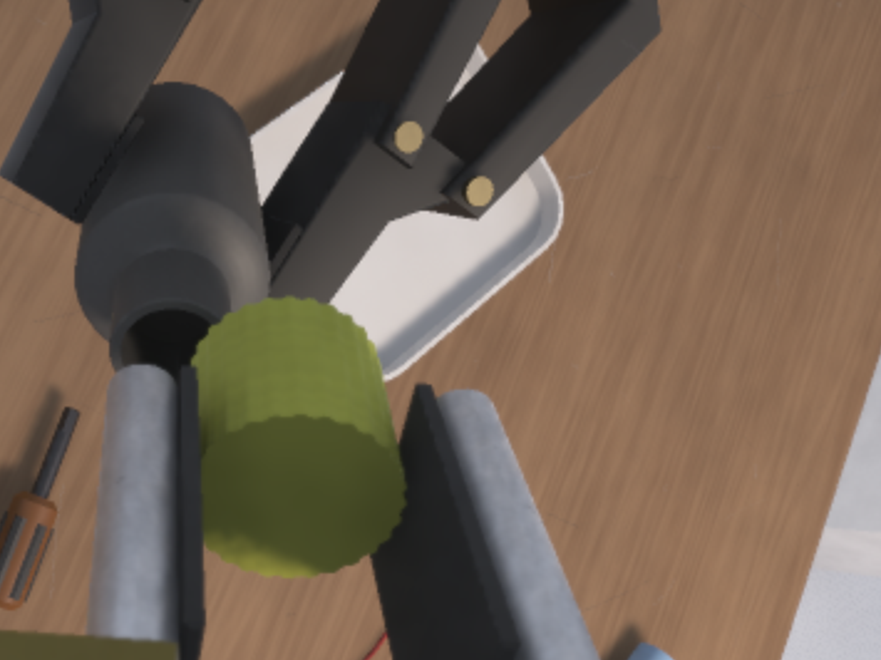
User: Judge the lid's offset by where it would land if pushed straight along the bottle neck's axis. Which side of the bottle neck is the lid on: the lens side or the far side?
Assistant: the lens side

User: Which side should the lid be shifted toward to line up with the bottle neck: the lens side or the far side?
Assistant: the far side

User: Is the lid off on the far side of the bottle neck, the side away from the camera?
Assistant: No

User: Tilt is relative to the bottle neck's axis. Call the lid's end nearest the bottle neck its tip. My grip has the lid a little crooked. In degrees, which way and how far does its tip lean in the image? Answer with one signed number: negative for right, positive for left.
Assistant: -2°

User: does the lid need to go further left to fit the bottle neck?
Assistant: yes

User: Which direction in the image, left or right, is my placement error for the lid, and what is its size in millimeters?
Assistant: Right, 13.6 mm
